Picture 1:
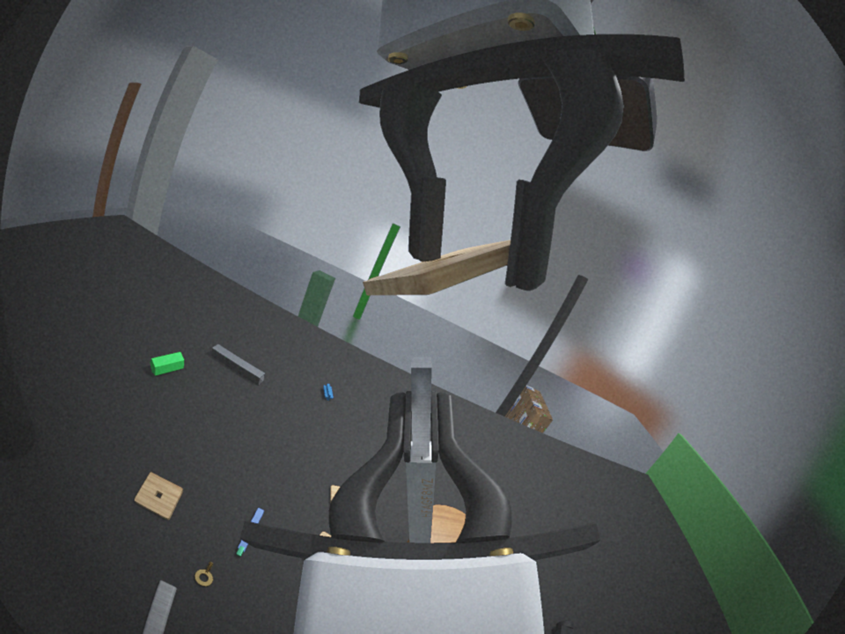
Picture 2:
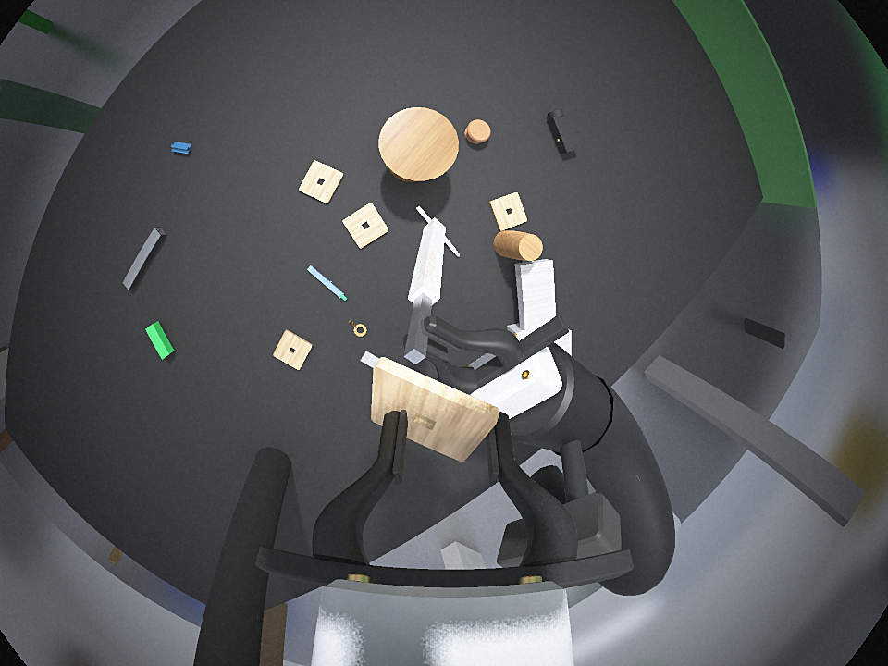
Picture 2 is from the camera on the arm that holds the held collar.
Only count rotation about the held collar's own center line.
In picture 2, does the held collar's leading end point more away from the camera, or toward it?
Away

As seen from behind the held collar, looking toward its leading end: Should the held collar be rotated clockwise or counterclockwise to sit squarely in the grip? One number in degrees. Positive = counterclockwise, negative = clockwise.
13
